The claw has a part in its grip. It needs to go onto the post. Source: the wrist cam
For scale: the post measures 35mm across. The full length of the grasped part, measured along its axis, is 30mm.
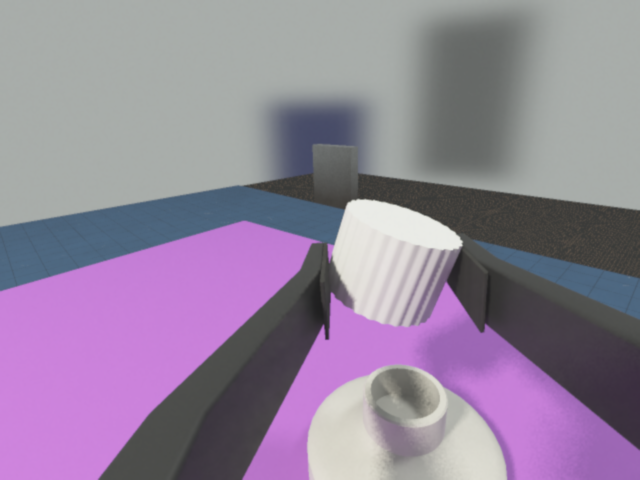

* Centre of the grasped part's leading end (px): (377,291)
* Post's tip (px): (404,391)
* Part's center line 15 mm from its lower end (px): (390,257)
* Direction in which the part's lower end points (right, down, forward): [-0.26, 0.90, 0.35]

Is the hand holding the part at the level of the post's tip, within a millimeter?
No
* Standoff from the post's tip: 47.0 mm
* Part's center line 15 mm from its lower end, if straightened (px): (378,255)
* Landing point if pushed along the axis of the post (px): (375,389)

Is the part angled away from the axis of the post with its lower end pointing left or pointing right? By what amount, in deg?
17° left

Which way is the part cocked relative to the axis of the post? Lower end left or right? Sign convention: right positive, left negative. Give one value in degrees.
-17
